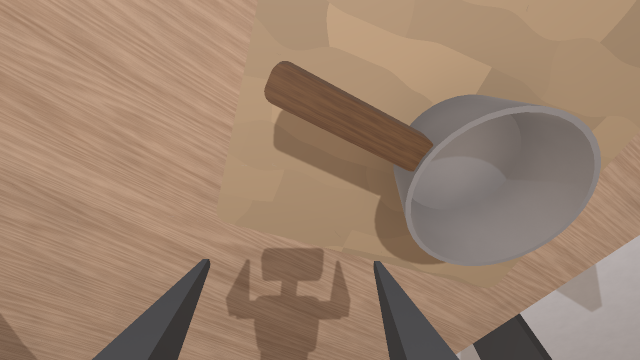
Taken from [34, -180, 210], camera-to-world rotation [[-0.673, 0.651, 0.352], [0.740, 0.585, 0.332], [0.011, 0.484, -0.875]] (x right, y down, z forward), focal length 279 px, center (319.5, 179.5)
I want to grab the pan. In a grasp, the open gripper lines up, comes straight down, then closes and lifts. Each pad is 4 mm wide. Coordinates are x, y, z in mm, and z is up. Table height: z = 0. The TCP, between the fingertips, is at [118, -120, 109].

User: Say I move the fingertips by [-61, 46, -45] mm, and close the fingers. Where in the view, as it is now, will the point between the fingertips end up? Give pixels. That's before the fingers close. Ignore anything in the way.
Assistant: [418, 190]

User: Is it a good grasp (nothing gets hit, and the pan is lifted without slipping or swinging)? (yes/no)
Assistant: no
